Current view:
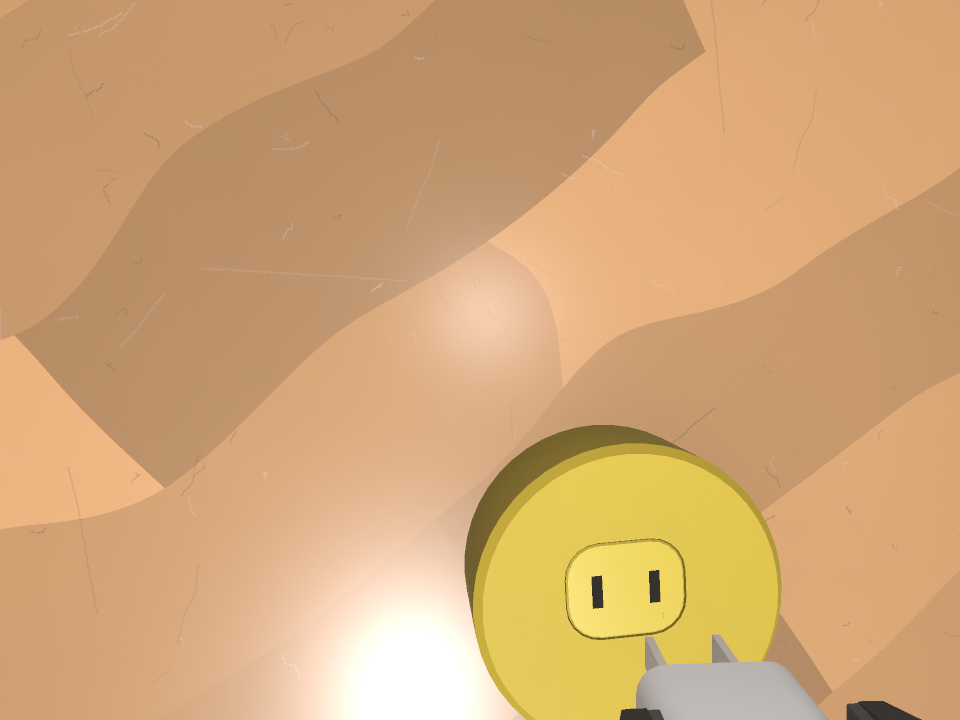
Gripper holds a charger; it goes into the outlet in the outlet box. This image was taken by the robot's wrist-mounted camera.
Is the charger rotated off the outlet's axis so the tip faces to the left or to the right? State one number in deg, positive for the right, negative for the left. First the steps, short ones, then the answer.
Tip at [681, 650]
10 mm back along its center line: [698, 679]
If it were straight, that would be at [703, 677]
The difference has a component of 5.2 px to the left
At about 5.47 px/mm, that's 5.2 / 5.47 = 1.0 mm
Its back end leans asin(1.0 / 10) = 6° that way, so its tip points to the right
Answer: +6
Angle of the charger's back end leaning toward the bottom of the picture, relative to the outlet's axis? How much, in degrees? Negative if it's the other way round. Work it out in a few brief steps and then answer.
Tip at [681, 650]
10 mm back along its center line: [698, 679]
If it were straight, that would be at [703, 677]
The difference has a component of 1.9 px toward the bottom of the picture
At about 5.47 px/mm, that's 1.9 / 5.47 = 0.3 mm
Its back end leans asin(0.3 / 10) = 2° that way, so its tip points toward the top of the picture
Answer: +2
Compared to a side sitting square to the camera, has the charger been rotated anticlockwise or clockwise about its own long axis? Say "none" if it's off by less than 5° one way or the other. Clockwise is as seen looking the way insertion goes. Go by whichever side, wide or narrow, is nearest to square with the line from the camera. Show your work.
Across its tip, its midline runs from [644, 651] to [719, 648]
Square to the camera, that would run from [649, 667] to [714, 632]
So it's rolled about 28° clockwise
Answer: clockwise
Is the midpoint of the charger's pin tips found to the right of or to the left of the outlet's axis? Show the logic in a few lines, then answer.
Tip at [681, 650], outlet at [626, 589]
Gap along the axis ≈ 18.2 mm
Pushed straight in, it lands at [649, 609]
Its miss has a component of 23.4 px to the right
Scale that way ≈ 4.49 px/mm
Offset = 23.4 / 4.49 = 5.2 mm
Answer: right
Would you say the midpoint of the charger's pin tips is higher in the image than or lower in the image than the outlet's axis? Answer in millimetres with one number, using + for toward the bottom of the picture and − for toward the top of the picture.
+4.7
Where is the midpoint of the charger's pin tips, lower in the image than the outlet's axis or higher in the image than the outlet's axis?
lower
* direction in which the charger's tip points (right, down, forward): [0.00, -0.11, 0.99]
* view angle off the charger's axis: 32°
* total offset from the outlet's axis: 7.0 mm
